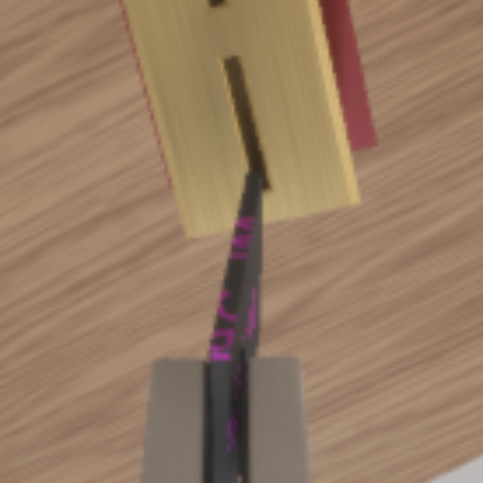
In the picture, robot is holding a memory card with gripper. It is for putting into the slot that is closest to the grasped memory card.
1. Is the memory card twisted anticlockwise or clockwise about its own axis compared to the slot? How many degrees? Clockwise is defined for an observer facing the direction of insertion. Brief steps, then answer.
Across its leading end, its midline runs from (246, 250) to (262, 251)
Matched to the slot, that would run from (246, 251) to (261, 249)
So it's rolled about 13° clockwise
Final answer: clockwise, 13°
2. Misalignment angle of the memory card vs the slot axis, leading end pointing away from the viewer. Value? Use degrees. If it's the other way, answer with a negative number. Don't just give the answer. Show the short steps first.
If it were straight, the memory card would be seen about 35° from end-on
It's seen about 36° from end-on
Its rear end leans 36 - 35 = 1° away from the viewer, so its leading end points toward the viewer
Final answer: -1
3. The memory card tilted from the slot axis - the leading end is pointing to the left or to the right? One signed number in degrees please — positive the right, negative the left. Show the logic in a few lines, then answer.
Leading end at (254, 250)
30 mm back along its center line: (223, 427)
If it were straight, that would be at (261, 422)
The difference has a component of 38.3 px to the left
At about 9.55 px/mm, that's 38.3 / 9.55 = 4.0 mm
Its rear end leans asin(4.0 / 30) = 8° that way, so its leading end points to the right
Final answer: 8
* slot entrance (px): (246, 126)
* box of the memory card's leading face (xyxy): [245, 170, 262, 326]
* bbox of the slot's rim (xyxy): [222, 56, 270, 193]
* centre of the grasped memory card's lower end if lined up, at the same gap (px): (251, 240)
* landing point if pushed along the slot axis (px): (249, 135)
